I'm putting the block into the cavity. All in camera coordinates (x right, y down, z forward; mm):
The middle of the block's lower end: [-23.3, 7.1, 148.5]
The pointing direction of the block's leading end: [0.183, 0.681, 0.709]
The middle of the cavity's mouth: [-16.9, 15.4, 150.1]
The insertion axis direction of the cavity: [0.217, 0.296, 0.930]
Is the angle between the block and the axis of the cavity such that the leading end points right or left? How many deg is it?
Left, 1 degree
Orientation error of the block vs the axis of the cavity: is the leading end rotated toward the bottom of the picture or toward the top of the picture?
Down
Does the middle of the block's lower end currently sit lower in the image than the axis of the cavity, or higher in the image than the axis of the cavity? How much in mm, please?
Higher, 7.5 mm
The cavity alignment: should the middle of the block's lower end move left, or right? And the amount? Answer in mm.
Right, 5.4 mm
